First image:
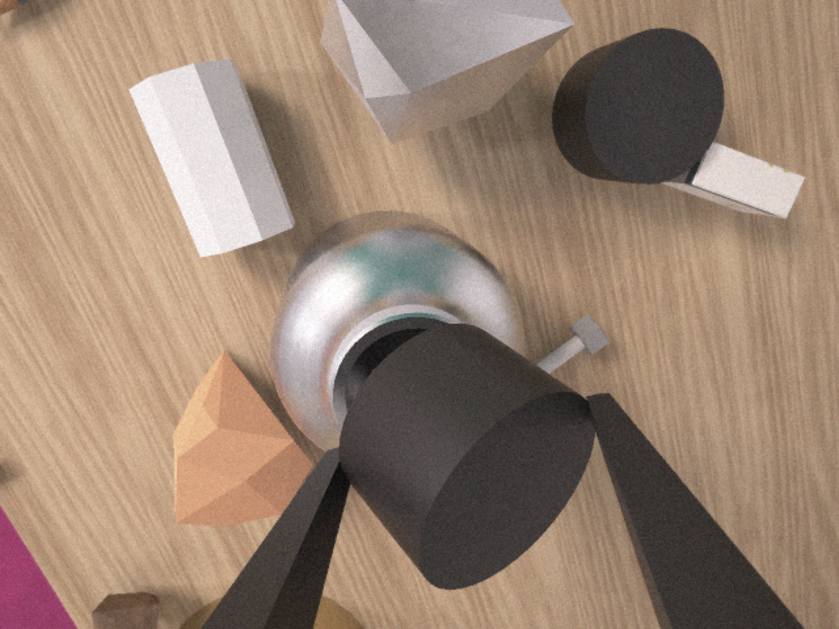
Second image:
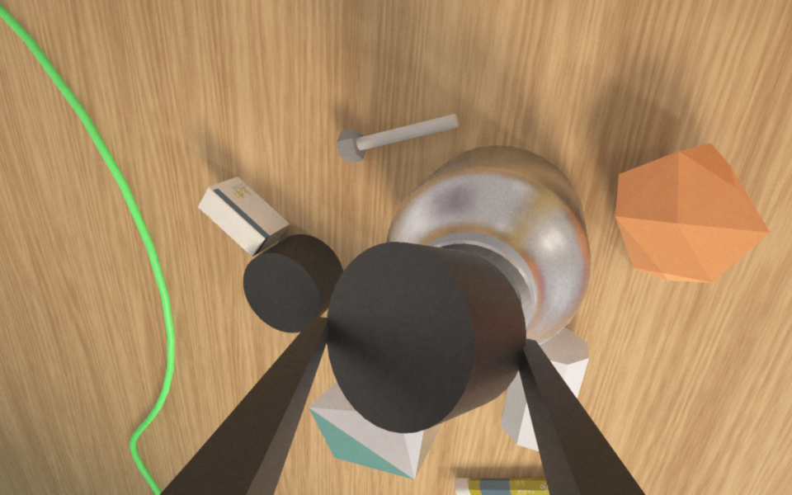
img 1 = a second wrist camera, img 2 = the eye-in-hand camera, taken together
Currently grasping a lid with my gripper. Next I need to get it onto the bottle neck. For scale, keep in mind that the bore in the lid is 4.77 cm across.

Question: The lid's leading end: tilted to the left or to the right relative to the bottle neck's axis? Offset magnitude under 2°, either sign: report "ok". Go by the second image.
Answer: Right

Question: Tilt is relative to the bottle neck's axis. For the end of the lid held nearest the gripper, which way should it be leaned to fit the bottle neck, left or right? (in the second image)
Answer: right
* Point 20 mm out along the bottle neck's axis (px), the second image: (454, 331)

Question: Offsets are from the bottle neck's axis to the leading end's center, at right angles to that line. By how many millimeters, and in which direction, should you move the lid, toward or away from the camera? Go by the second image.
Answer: 1.6 mm toward the camera

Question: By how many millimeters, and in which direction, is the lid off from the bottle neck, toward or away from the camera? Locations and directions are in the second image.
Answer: 1.6 mm away from the camera
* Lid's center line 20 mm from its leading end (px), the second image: (415, 331)

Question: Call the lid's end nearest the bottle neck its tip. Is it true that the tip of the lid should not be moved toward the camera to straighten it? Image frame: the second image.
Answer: No

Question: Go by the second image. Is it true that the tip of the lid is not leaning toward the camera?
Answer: Yes
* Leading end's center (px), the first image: (427, 413)
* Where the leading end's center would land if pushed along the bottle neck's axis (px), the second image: (460, 304)
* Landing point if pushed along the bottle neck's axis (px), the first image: (418, 388)
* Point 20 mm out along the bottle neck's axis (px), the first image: (424, 426)
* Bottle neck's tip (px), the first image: (413, 393)
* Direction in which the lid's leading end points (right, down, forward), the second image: [0.63, 0.08, 0.77]
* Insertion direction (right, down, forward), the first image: [-0.14, -0.27, 0.95]
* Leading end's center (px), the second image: (451, 327)

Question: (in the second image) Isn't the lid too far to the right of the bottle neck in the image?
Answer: No

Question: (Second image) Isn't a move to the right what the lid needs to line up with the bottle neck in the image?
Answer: Yes
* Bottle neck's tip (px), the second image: (465, 302)
